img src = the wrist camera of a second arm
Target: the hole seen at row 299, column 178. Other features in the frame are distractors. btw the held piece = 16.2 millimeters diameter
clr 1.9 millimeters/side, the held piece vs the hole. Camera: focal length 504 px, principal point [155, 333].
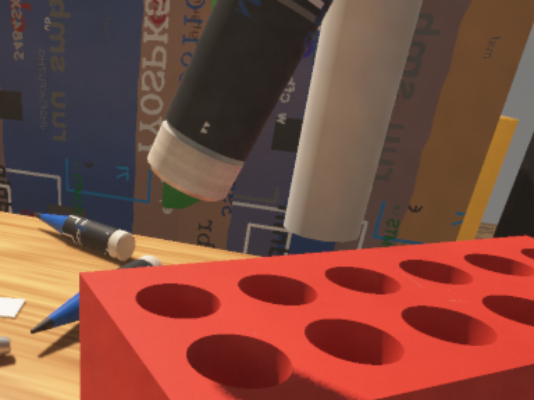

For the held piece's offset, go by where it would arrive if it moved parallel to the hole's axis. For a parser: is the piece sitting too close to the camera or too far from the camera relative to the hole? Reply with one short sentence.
It is too close to the camera.

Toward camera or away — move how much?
11.9 mm away from the camera.

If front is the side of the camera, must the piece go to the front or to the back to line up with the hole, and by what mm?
To the back, 11.9 mm.

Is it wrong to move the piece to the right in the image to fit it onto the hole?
No

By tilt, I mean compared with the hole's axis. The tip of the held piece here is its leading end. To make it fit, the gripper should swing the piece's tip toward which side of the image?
Right

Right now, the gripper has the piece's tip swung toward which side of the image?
Left

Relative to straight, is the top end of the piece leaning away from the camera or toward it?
It leans 5.1 degrees toward the camera.
